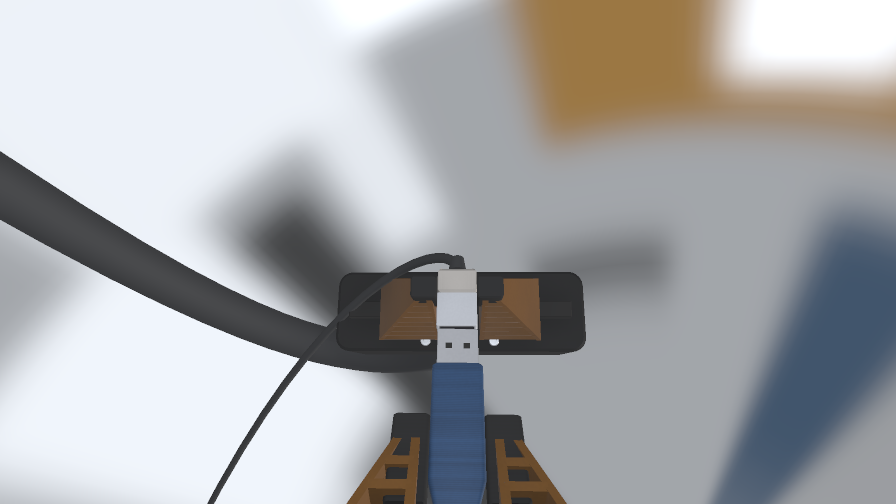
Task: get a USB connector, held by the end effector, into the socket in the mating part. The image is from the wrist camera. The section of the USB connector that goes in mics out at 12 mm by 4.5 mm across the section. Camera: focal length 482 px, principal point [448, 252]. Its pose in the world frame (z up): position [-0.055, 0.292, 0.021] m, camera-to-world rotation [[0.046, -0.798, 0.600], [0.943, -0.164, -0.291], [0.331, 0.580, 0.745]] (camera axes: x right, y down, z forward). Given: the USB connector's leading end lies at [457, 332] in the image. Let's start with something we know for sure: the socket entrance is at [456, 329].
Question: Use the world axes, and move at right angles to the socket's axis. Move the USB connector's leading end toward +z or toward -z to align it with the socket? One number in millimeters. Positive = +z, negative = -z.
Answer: 24.7
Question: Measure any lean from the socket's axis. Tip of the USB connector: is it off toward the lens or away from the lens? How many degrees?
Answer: Away from the lens, 7°
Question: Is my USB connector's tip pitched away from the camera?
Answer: Yes.
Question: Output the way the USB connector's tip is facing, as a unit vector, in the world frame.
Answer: [1.00, -0.04, 0.02]
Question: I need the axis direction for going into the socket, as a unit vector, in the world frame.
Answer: [1.00, 0.00, -0.09]
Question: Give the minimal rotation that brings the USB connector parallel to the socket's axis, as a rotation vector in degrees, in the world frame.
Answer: [0, 6, 2]
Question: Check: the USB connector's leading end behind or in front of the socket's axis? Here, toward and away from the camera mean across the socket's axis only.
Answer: in front
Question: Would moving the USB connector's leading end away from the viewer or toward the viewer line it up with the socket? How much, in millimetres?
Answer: away, 26.2 mm
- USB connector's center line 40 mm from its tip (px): [456, 472]
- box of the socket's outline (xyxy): [439, 326, 474, 331]
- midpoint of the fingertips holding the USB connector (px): [457, 422]
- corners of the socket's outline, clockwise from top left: [439, 326], [474, 326], [473, 331], [440, 331]
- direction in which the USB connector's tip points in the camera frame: [0.02, -0.78, 0.63]
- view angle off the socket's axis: 67°
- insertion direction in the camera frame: [0.02, -0.85, 0.53]
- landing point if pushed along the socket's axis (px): [457, 296]
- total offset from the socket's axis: 26.2 mm
